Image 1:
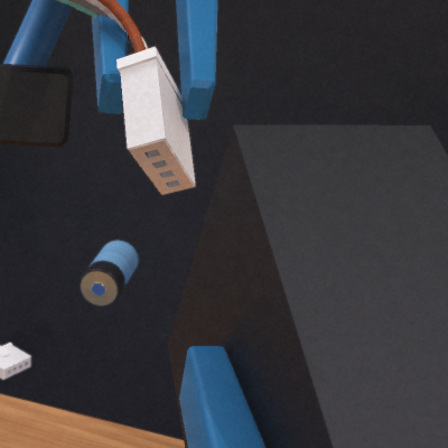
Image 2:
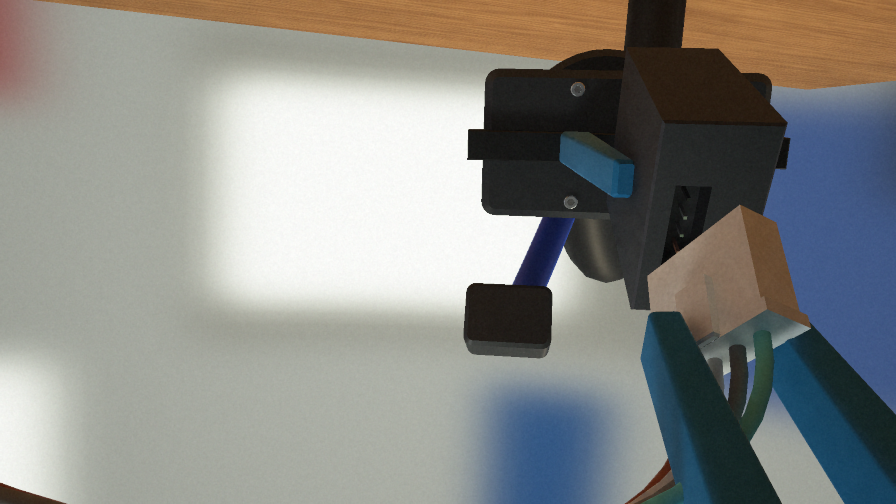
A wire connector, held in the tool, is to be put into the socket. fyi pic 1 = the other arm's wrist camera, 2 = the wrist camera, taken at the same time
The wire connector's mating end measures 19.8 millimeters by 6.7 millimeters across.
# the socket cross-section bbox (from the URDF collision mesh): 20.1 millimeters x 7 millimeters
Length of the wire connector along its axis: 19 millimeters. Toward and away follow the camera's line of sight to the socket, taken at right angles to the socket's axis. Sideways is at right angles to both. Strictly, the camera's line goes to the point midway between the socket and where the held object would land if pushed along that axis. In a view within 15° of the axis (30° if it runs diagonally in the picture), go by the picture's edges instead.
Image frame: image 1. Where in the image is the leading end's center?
(163, 169)
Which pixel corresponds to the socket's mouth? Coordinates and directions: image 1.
(254, 244)
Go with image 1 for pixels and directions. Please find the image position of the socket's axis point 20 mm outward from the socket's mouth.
(227, 150)
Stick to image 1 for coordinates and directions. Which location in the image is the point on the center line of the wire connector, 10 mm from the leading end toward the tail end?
(158, 122)
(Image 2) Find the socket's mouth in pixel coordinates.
(685, 230)
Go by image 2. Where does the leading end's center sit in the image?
(707, 249)
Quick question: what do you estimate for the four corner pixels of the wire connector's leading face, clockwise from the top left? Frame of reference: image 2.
(647, 274), (739, 203), (775, 220), (680, 288)
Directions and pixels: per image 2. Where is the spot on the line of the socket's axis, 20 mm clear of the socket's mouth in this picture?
(707, 285)
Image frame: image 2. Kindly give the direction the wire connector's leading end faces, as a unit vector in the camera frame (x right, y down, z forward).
[0.11, -0.77, 0.63]
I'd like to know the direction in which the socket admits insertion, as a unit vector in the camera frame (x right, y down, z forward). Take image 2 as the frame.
[0.10, -0.52, 0.85]
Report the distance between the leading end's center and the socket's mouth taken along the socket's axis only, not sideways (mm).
32.6
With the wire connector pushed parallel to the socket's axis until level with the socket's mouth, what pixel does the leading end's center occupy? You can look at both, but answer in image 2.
(668, 161)
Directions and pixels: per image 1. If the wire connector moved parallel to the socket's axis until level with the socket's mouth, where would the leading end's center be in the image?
(191, 310)
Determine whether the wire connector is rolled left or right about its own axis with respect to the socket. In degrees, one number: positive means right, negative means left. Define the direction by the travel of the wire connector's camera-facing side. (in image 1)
-28.6
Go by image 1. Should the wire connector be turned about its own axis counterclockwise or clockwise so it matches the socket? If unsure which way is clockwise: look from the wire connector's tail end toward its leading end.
Counterclockwise
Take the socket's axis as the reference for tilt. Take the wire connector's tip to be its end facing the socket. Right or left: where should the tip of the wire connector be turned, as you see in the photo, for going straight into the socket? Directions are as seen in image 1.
right
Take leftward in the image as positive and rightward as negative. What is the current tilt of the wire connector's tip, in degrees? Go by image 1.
5.3°
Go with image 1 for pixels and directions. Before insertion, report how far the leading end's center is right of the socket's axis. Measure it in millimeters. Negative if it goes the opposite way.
-10.7
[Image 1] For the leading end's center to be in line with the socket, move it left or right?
Right
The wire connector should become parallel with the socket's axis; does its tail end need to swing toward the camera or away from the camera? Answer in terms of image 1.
Away
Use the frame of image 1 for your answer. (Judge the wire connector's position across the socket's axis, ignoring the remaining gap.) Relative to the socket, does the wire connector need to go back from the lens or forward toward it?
Forward toward the lens, 12.0 mm.
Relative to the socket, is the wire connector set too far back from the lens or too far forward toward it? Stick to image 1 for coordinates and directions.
Too far back from the lens, 12.0 mm.
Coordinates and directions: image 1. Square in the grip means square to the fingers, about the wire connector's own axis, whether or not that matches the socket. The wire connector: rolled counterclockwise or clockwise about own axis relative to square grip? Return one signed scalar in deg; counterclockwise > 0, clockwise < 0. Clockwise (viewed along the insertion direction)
-26.2
